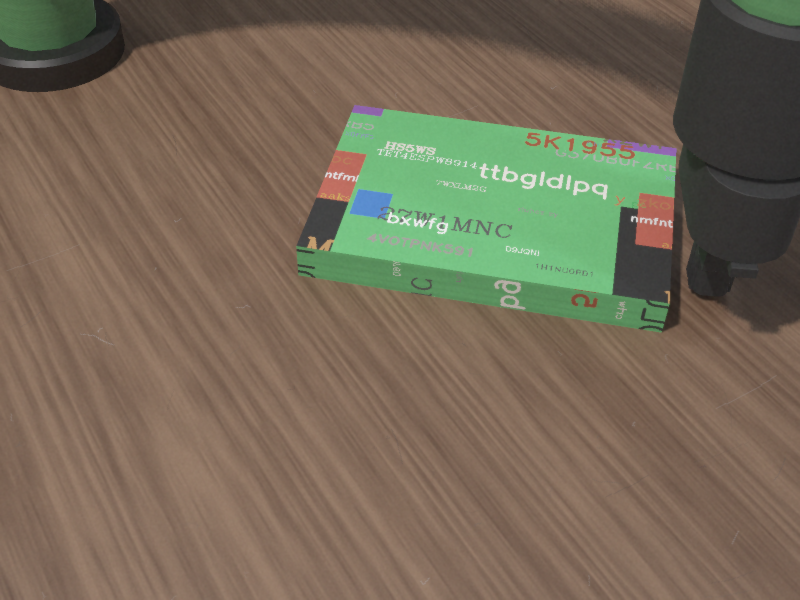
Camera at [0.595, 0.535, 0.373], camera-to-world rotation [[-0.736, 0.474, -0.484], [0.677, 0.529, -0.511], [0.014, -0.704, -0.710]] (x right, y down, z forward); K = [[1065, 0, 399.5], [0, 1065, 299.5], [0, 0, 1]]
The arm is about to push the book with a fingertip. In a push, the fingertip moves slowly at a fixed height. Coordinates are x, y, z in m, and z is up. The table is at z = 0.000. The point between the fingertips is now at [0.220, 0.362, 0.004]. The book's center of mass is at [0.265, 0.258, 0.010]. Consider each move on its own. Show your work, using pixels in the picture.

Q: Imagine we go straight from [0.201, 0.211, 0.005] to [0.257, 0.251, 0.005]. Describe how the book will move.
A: Center of mass: [495, 209]
Path: [512, 128] to [495, 202]
Looking along the push, its line passes 0.001 m right of the center of mass.
That leaves almost no lever to turn it.
Answer: It slides along with almost no turn.

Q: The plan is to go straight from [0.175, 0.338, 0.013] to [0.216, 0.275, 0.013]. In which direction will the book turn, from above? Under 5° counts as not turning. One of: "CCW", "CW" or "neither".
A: Center of mass: [495, 209]
Path: [725, 205] to [581, 181]
Looking along the push, its line passes 0.031 m right of the center of mass.
Pushing on the right turns it counterclockwise.
Answer: CCW

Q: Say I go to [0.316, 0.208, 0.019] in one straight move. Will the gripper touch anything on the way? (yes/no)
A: Path of the gripper's tip: [707, 280] to [359, 191]
Height above the table: 0.004 m to 0.019 m
After 0.010 m, a finger hits the book at [671, 242].
Answer: yes
